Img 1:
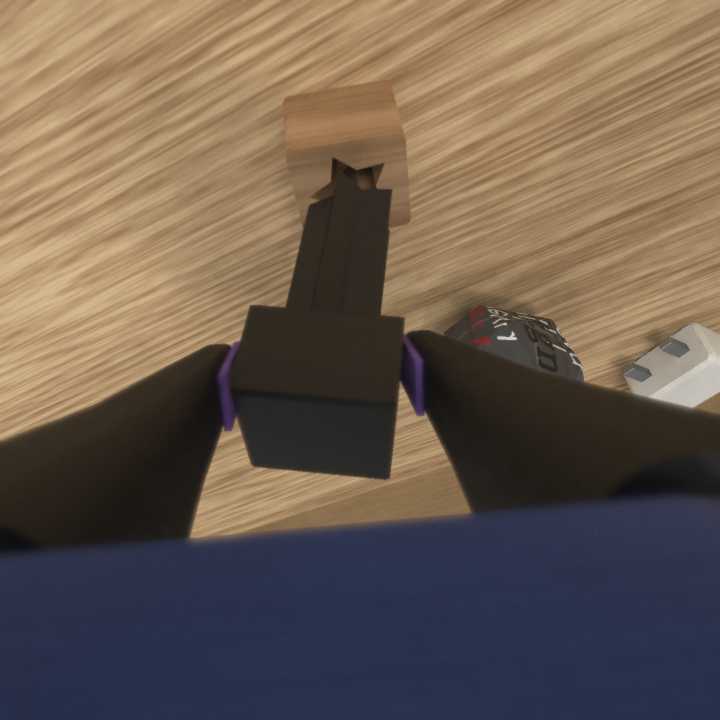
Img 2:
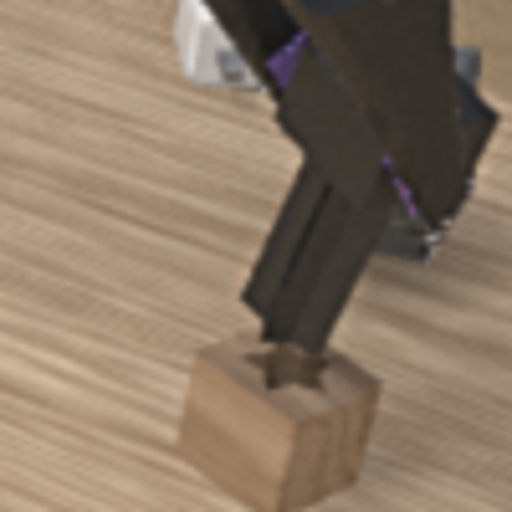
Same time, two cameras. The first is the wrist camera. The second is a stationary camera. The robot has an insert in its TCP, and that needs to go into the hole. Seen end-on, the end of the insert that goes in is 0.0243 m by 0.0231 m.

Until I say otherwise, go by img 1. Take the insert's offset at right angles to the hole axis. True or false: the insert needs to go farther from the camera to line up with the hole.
True
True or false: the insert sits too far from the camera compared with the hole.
False
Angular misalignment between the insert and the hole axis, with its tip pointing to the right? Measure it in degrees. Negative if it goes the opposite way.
12.0
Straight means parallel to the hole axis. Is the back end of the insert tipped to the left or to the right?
left
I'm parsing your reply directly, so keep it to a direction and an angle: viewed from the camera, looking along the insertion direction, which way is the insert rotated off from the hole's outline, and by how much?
clockwise 7.1°
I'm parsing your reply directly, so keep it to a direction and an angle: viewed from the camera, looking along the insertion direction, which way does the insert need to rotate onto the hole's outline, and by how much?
counterclockwise 7.1°
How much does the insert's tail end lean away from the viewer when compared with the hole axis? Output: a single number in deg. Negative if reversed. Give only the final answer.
0.5
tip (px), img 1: [354, 208]
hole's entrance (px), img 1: [352, 190]
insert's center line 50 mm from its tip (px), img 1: [330, 349]
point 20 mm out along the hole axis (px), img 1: [358, 234]
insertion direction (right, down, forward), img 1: [-0.10, -0.79, 0.61]
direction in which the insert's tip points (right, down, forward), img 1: [0.10, -0.81, 0.58]
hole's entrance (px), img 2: [289, 367]
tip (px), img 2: [287, 323]
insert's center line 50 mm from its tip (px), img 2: [364, 161]
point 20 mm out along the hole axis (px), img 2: [305, 297]
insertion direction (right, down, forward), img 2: [-0.13, 0.85, 0.50]
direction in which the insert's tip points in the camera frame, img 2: [-0.27, 0.74, 0.61]
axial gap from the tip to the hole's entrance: 14.4 mm
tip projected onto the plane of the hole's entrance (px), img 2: [276, 373]
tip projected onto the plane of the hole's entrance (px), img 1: [349, 177]
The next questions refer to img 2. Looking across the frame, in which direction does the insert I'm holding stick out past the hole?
To the left.
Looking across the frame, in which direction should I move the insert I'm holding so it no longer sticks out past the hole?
To the right.
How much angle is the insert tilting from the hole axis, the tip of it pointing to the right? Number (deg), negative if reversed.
-9.9
